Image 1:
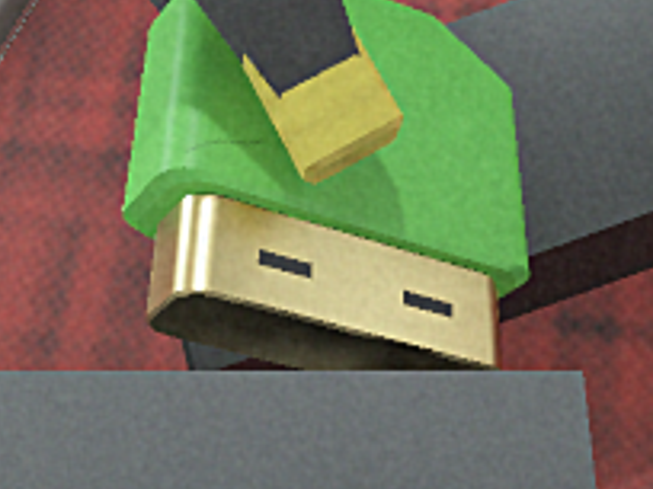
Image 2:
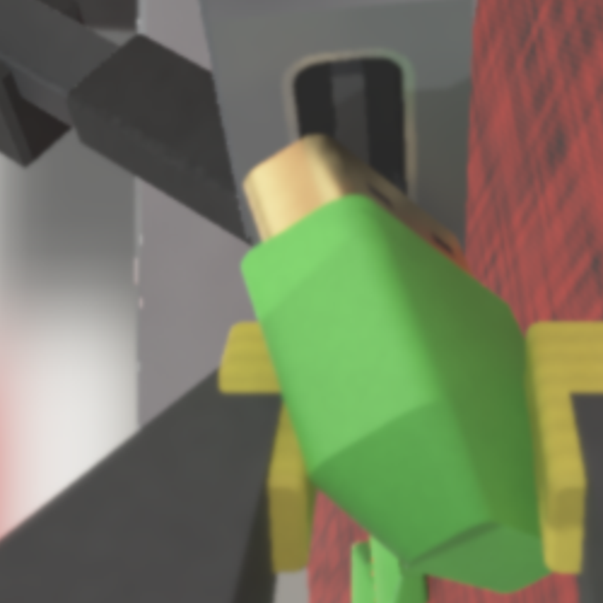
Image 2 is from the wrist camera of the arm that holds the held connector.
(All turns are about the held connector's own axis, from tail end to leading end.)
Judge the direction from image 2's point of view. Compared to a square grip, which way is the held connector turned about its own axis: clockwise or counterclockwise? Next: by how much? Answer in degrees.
counterclockwise, 27 deg

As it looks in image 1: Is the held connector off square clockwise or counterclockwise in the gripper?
clockwise

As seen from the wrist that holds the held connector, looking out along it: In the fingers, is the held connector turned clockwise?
no

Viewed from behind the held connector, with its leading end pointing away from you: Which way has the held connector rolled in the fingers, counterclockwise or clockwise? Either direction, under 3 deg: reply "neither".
counterclockwise
